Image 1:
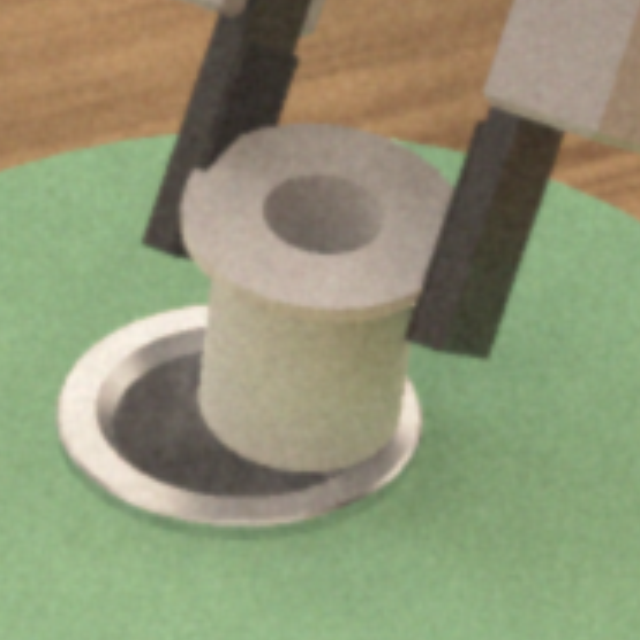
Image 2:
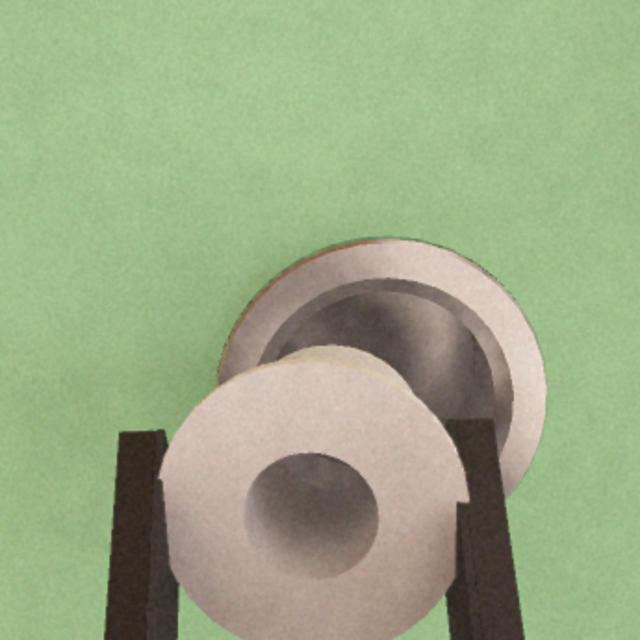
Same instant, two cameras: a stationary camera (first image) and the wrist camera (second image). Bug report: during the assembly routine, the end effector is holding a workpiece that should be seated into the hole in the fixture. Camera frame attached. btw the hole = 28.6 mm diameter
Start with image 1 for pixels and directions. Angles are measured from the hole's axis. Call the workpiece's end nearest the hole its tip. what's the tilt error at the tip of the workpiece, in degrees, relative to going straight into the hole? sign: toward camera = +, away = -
-6°
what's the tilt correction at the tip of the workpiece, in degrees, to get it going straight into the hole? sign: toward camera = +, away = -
+6°
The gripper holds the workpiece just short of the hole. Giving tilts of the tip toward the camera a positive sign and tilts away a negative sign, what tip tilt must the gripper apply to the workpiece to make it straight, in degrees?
+6°
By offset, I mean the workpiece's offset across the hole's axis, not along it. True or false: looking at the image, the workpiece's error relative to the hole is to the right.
True
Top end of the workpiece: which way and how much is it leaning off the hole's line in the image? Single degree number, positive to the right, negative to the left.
3°
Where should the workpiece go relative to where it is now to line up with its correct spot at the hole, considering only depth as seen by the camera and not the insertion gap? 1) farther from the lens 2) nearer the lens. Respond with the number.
1
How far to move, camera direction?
1 mm away from the camera.
